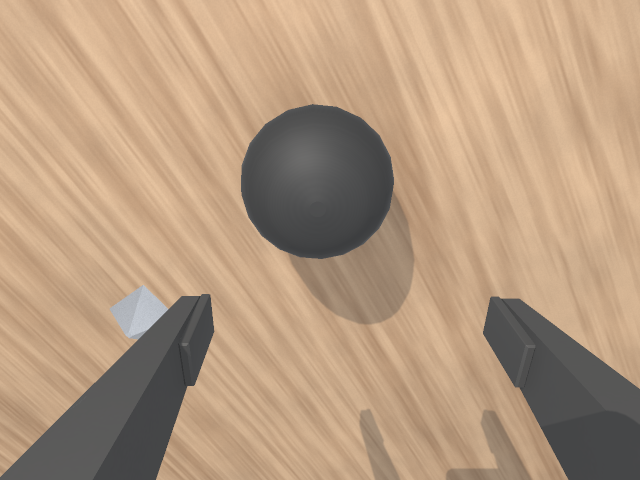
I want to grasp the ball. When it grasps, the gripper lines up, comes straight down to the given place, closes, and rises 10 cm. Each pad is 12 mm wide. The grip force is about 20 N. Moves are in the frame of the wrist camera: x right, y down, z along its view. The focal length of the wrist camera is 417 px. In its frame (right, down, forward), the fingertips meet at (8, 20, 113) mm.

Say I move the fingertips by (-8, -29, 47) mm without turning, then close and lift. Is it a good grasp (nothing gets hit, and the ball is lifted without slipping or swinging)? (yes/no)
no
